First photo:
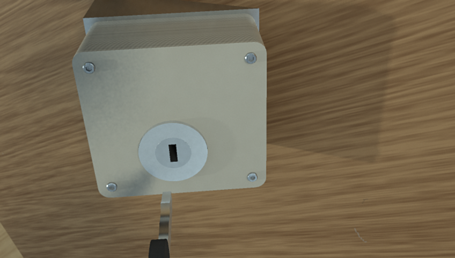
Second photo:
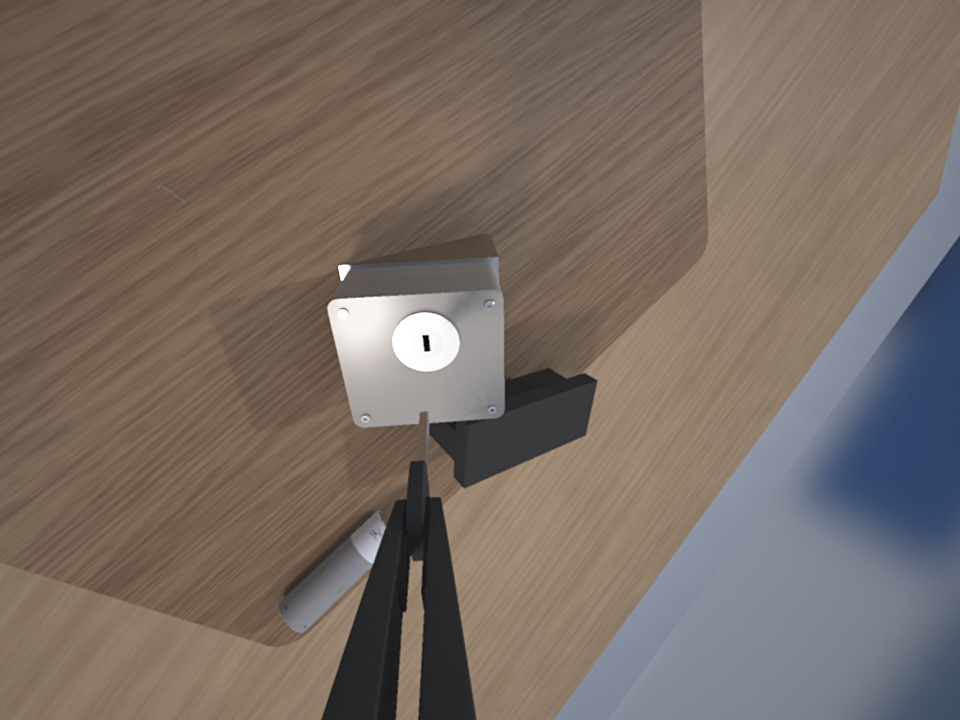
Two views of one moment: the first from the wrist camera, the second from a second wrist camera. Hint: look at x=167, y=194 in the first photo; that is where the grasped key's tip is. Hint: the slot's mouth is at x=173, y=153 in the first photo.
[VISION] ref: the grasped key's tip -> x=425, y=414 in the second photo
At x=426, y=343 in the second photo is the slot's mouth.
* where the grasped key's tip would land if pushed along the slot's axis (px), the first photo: x=171, y=135
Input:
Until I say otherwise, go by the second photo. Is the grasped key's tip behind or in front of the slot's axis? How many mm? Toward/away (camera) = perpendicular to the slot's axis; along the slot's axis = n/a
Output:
7.6 mm behind
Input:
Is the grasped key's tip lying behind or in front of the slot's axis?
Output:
behind
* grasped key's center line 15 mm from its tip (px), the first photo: x=165, y=227
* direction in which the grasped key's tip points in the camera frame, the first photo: [-0.07, -0.48, 0.88]
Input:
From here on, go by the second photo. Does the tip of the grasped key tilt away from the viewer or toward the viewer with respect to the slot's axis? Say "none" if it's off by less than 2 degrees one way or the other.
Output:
none
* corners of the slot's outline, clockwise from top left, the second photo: x=421, y=334, x=429, y=334, x=431, y=351, x=423, y=352
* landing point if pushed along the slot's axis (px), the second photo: x=428, y=360
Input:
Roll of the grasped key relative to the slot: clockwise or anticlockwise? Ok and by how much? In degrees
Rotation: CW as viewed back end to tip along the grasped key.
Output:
0.6 degrees clockwise
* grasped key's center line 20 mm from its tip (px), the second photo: x=422, y=458
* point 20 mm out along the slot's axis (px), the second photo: x=424, y=370
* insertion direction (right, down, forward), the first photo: [-0.07, -0.49, 0.87]
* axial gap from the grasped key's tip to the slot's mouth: 35.2 mm
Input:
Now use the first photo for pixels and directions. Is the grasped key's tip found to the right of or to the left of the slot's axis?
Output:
left
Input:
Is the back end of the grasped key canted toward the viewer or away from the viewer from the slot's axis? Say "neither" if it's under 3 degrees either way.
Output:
neither
